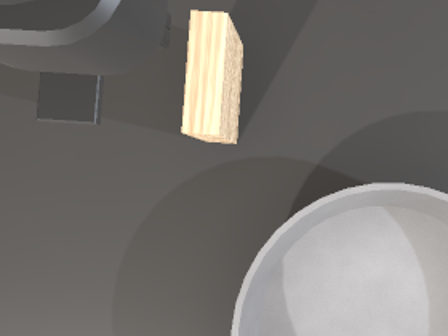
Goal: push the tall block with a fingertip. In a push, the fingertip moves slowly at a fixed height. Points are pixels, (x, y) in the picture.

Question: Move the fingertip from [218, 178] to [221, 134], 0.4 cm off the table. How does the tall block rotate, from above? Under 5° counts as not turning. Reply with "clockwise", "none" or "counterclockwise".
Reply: none
